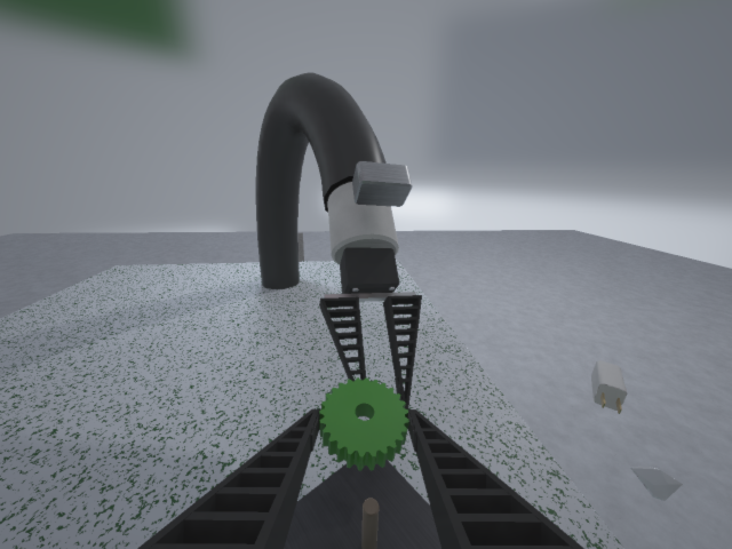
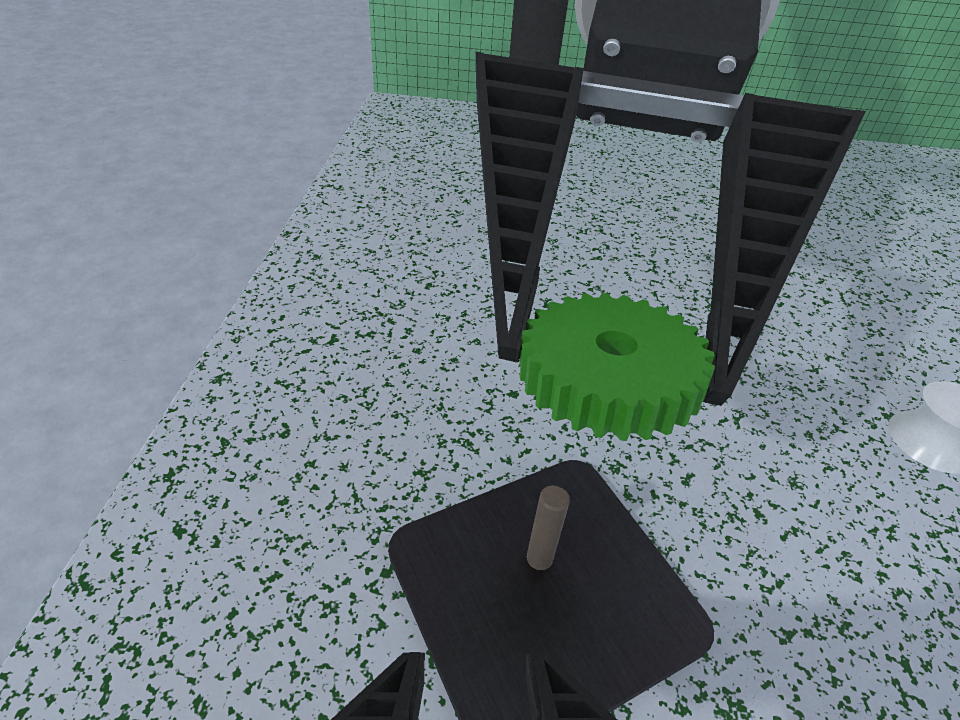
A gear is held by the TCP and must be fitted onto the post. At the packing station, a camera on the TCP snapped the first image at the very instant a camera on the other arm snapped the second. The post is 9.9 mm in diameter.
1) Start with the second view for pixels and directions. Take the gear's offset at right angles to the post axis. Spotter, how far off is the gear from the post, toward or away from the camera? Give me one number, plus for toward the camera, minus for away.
+3 mm
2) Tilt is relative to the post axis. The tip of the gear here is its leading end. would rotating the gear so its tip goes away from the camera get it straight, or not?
yes
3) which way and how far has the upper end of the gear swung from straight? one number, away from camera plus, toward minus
+4.6°
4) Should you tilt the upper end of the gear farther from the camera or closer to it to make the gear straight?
closer
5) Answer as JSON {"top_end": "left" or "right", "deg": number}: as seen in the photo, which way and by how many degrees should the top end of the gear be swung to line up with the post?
{"top_end": "right", "deg": 3.5}
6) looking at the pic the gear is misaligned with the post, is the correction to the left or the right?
to the left
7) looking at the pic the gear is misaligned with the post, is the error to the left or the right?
to the right
